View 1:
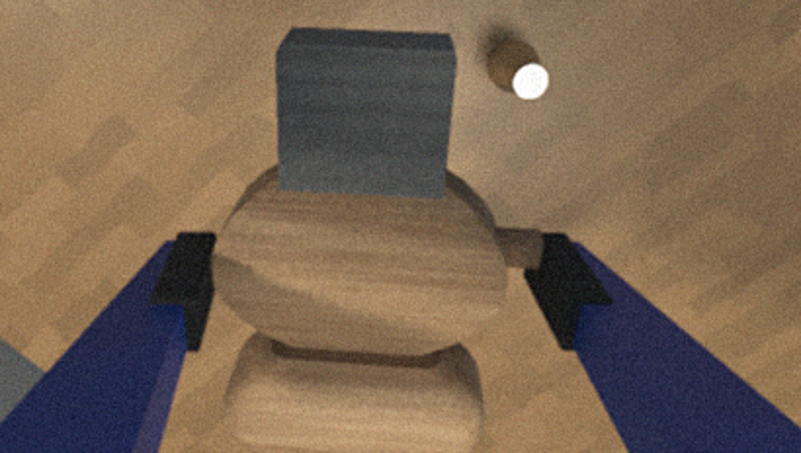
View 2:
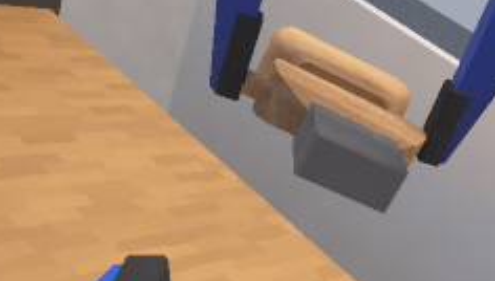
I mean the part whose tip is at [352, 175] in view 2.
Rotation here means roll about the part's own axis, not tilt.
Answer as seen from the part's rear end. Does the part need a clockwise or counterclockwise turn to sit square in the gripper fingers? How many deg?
Clockwise, 7°
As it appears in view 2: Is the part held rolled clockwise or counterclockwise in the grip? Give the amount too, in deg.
Clockwise, 7°
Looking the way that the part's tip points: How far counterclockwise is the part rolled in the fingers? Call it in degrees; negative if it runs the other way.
7
